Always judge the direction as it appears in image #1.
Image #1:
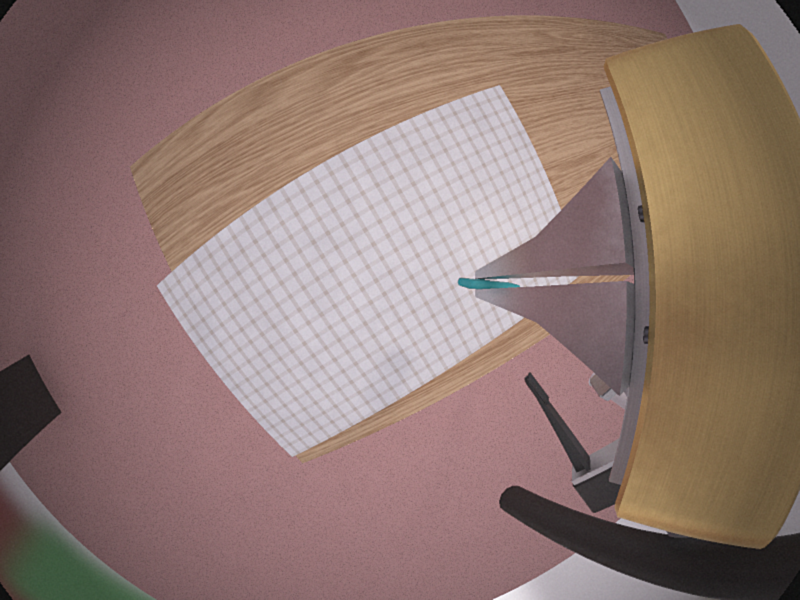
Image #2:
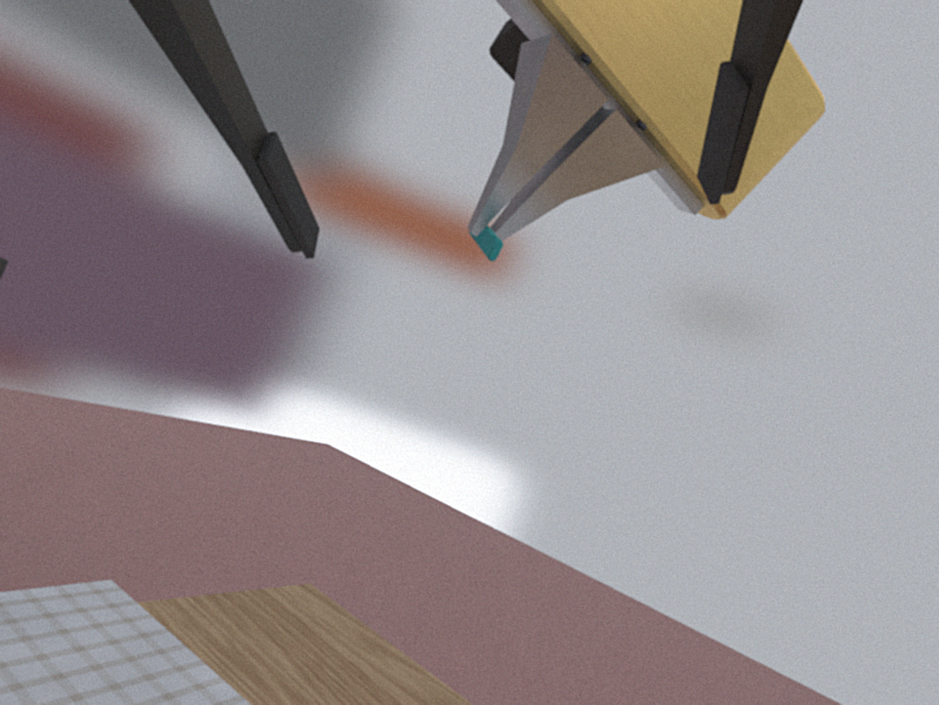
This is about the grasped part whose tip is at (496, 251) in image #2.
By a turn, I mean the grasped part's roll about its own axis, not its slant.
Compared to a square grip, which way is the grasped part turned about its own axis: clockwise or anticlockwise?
Clockwise
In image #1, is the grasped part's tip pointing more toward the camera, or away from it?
Away
